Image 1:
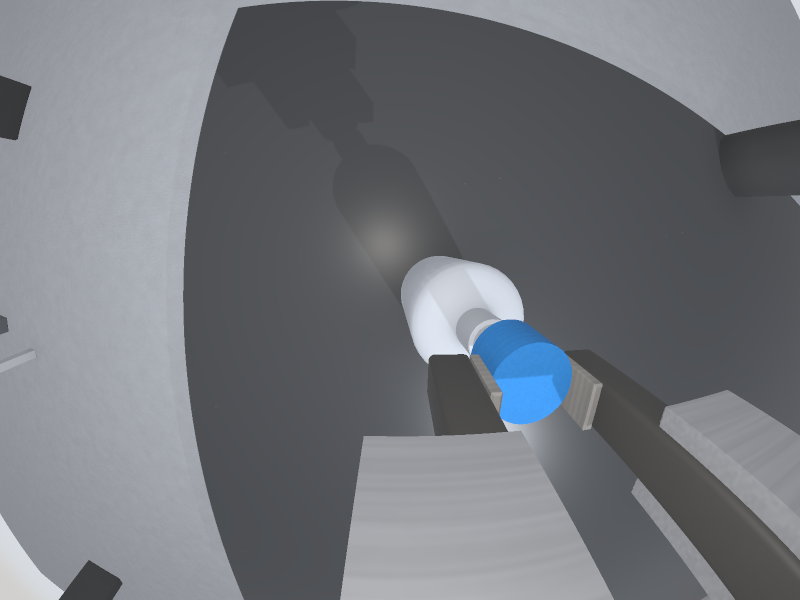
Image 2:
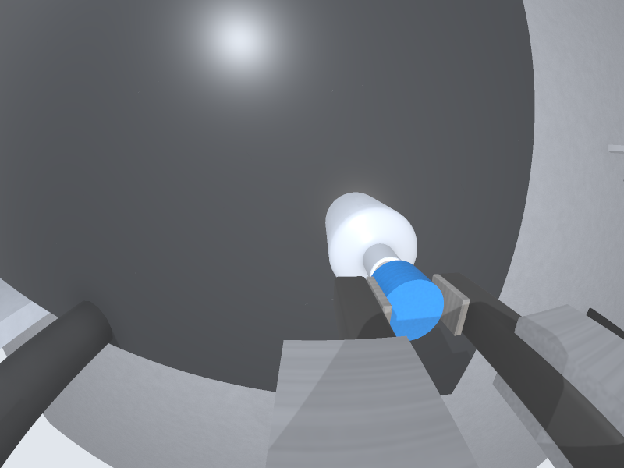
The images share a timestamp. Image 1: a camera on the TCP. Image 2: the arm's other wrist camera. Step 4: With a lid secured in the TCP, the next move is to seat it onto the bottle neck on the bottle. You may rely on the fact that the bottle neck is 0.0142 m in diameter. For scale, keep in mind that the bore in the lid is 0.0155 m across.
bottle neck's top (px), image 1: (492, 343)
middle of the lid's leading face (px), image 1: (506, 355)
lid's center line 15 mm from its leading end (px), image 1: (528, 380)
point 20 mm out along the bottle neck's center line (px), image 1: (519, 369)
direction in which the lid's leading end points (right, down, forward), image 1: [-0.02, -0.22, 0.98]
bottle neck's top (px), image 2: (388, 275)
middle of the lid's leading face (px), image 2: (394, 287)
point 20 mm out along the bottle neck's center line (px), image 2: (404, 301)
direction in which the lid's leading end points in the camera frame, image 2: [0.01, -0.20, 0.98]
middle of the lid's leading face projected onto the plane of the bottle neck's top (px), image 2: (387, 275)
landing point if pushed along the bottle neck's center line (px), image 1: (494, 343)
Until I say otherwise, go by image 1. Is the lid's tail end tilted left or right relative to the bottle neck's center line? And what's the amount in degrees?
left, 1°
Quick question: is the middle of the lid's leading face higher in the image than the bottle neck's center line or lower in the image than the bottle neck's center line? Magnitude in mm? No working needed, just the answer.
0.0 mm
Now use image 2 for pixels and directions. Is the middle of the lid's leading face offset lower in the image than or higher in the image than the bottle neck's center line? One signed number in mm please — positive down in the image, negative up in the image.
0.0
